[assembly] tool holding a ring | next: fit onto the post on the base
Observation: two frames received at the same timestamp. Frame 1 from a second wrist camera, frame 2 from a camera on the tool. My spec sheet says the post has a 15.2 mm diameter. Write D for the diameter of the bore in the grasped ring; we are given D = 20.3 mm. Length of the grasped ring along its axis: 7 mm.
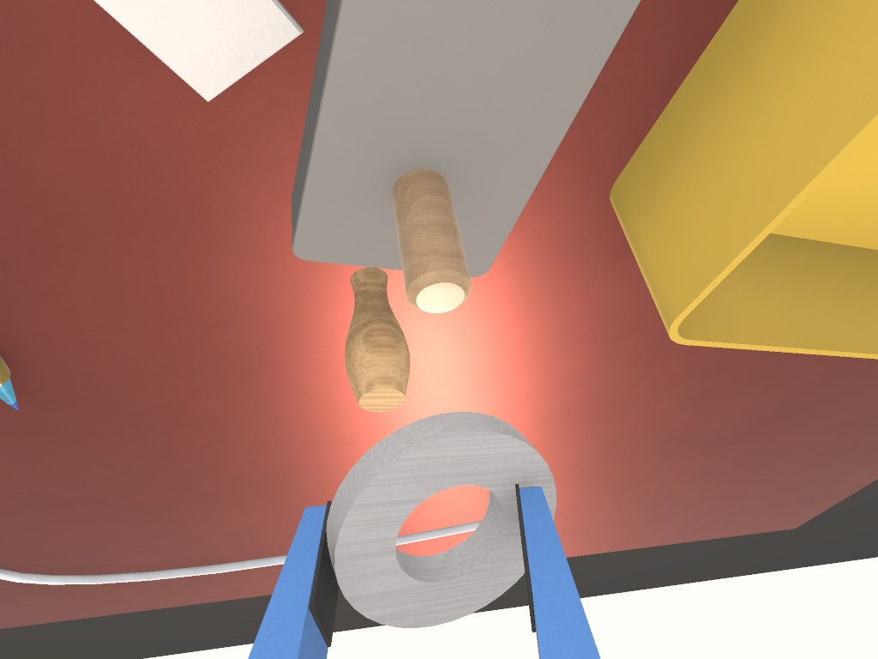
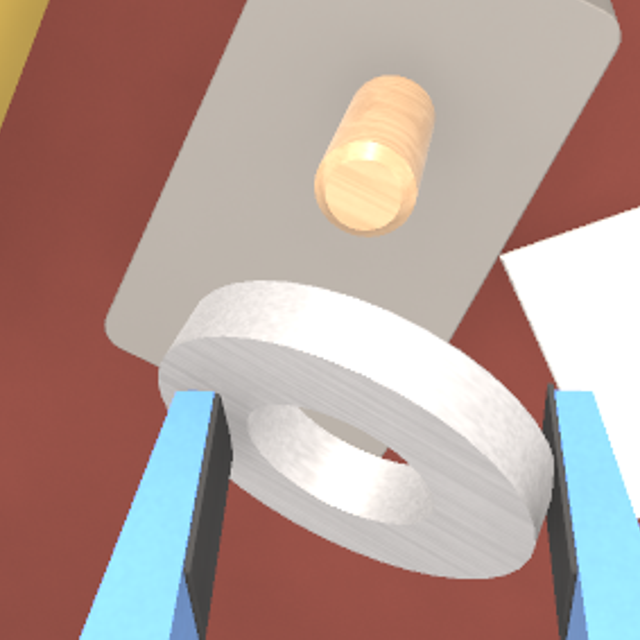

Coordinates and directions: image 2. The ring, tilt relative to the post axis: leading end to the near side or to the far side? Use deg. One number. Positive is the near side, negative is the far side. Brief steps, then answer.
If it were straight, the ring would be seen about 34° from end-on
It's seen about 65° from end-on
Its back end leans 65 - 34 = 31° to the far side, so its leading end points to the near side
Answer: 31
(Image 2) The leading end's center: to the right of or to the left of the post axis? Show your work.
Leading end at (366, 408), post at (363, 195)
Gap along the axis ≈ 49.1 mm
Pushed straight on, it lands at (413, 214)
Its miss has a component of 54.0 px right
Scale that way ≈ 6.89 px/mm
Offset = 54.0 / 6.89 = 7.8 mm
Answer: Right
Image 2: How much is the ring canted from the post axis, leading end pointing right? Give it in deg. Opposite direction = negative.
10
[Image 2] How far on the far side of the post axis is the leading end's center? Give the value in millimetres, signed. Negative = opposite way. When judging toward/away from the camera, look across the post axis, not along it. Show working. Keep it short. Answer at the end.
Image 2: leading end at (366, 408), post at (363, 195)
Image 1: leading end at (438, 510), post at (440, 298)
Let g be the gap along the axis, d the offset away from image 2's camera, and s the offset to the right in image 2
s ≈ 7.8 mm
In image 2 it looks 20.4 mm out along the axis: 0.41 g + 0.91 d - 0.05 s = 20.4
In image 1 it looks 37.4 mm out along the axis: 0.79 g - 0.59 d - 0.16 s = 37.4
Solving: g = 49.4 mm, d = 0.6 mm
Answer: 0.6
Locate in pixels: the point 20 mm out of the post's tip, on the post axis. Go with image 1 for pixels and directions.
(454, 372)
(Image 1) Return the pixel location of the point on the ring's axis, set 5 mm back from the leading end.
(448, 528)
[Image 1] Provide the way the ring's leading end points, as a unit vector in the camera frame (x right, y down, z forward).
[-0.36, -0.38, 0.85]
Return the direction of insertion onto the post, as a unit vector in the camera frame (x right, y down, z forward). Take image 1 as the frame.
[-0.15, -0.80, 0.58]
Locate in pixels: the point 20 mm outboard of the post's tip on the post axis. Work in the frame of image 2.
(341, 255)
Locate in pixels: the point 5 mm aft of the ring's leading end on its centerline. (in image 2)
(346, 451)
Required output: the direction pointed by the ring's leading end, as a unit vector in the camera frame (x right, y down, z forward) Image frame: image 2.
[0.39, -0.66, 0.64]
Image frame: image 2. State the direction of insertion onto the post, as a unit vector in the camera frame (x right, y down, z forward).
[0.10, -0.30, 0.95]
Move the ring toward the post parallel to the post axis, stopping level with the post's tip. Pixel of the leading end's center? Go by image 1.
(406, 297)
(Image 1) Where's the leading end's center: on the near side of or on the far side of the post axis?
Near side
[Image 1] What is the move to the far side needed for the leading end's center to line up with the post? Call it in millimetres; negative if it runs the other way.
2.4
